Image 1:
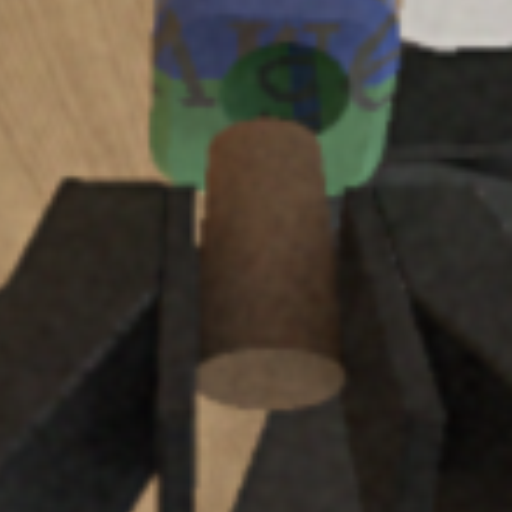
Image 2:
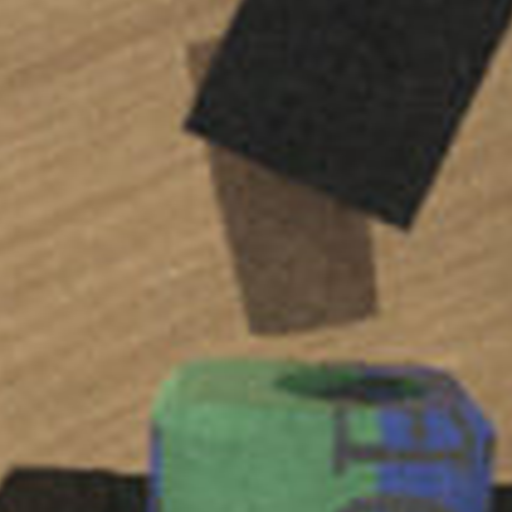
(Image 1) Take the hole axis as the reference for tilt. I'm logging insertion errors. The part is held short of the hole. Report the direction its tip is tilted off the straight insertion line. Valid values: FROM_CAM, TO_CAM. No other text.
TO_CAM
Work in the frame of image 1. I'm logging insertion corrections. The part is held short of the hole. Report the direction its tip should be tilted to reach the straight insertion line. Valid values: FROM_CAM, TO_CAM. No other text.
FROM_CAM
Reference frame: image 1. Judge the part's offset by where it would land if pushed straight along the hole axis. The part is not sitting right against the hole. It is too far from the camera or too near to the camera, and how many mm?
Too far from the camera, by 3 mm.
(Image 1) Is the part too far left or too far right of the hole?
left
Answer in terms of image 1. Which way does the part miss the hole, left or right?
left
